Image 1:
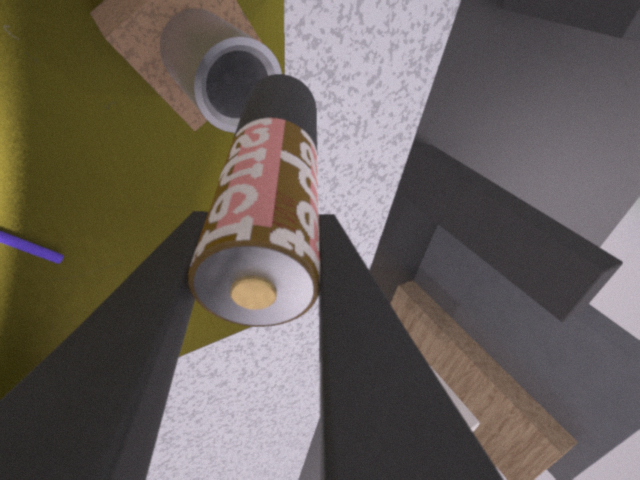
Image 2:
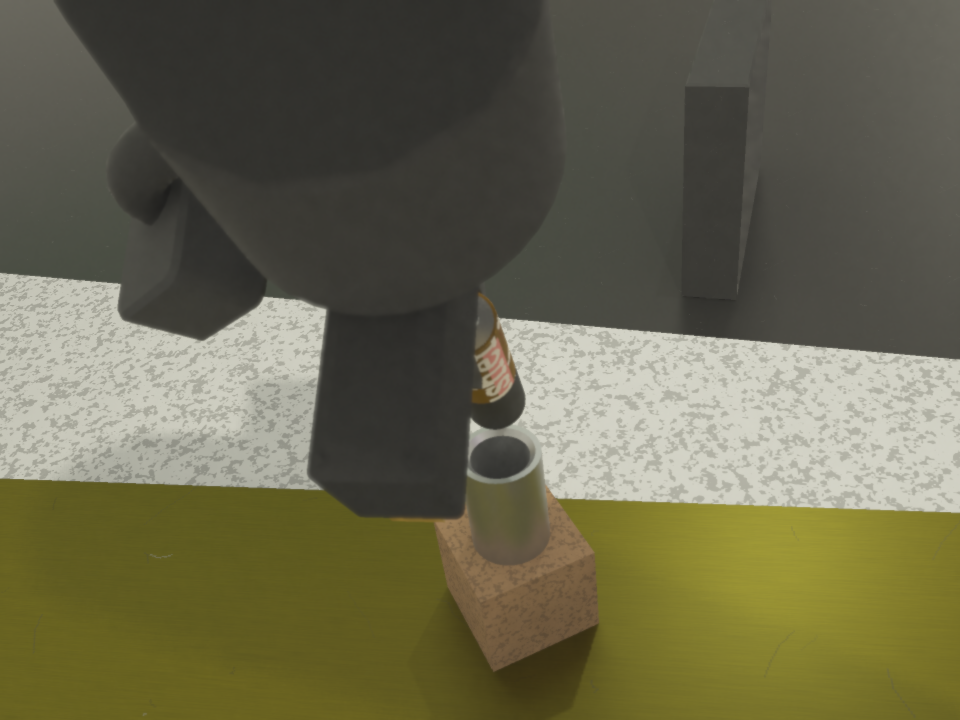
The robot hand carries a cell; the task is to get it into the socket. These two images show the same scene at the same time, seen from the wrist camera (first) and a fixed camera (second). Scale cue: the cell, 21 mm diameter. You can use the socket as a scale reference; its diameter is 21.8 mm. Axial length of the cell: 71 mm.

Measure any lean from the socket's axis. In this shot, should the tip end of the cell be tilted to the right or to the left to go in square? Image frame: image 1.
It should be tilted to the left.
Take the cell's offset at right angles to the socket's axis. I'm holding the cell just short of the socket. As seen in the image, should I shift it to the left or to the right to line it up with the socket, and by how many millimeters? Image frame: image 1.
To the left, 4.6 mm
